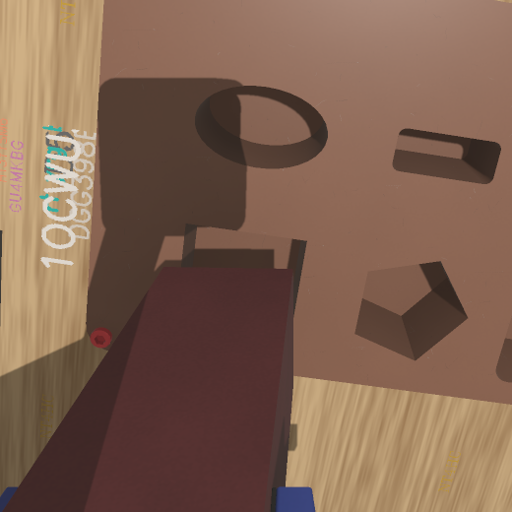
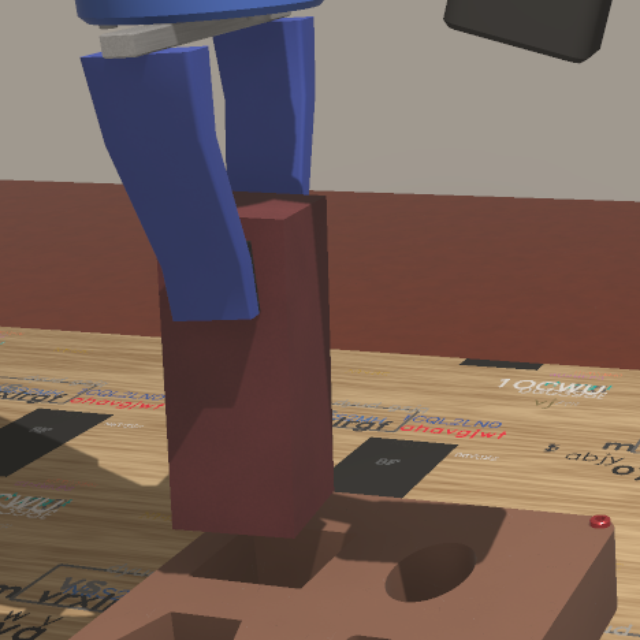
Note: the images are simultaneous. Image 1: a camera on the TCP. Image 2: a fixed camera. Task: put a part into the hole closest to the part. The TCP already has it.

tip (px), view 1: (230, 326)
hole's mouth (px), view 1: (239, 286)
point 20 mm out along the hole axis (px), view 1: (231, 322)
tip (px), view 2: (256, 509)
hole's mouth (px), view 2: (275, 554)
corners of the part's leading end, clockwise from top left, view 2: (172, 529), (221, 482), (334, 490), (294, 538)
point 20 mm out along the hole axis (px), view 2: (268, 495)
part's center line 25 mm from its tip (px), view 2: (253, 433)
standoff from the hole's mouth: 15 mm
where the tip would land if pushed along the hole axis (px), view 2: (260, 552)
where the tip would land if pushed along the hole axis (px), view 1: (235, 300)
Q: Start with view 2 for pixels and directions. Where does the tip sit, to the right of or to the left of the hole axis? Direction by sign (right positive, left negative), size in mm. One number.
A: -4
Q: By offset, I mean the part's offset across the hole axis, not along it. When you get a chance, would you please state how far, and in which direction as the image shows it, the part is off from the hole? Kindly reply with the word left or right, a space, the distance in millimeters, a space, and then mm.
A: left 4 mm
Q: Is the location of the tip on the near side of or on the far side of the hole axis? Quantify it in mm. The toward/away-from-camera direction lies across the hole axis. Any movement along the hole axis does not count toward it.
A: far side, 3 mm
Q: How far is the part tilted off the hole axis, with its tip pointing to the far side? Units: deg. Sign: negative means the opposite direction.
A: -0.8
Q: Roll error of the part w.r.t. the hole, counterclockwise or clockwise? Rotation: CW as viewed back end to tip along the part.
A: counterclockwise
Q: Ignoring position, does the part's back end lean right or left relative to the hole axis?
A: right
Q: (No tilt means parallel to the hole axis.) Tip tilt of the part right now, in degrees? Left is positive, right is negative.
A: +3.7°
